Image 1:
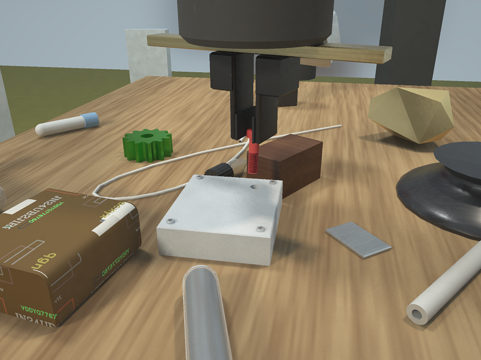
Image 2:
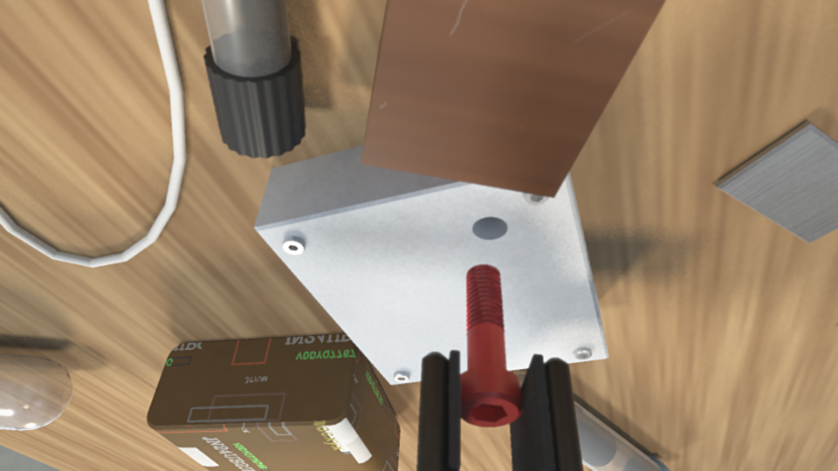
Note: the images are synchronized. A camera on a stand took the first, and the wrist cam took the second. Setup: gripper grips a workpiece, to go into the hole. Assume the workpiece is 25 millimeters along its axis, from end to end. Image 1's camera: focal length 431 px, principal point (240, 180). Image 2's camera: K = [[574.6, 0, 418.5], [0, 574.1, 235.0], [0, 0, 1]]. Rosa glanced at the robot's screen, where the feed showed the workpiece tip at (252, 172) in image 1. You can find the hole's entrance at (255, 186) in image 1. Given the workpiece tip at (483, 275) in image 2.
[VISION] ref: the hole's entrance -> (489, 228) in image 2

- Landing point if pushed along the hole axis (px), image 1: (252, 187)
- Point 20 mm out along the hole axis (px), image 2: (494, 326)
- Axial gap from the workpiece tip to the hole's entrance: 9 mm
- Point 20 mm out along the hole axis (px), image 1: (255, 154)
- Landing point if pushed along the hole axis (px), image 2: (481, 232)
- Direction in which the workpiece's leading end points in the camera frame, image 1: [-0.04, 0.95, 0.32]
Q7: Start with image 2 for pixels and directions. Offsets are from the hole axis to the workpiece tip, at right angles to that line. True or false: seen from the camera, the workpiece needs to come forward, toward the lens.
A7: True
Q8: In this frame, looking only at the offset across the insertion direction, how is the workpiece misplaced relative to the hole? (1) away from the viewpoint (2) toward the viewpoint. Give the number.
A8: 1
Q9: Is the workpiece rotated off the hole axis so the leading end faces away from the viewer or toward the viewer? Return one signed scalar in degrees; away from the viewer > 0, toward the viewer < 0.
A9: 6
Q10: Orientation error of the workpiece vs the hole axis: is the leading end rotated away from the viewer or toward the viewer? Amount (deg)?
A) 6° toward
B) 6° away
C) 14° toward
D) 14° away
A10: B
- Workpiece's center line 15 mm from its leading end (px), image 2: (486, 349)
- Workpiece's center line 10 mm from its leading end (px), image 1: (253, 155)
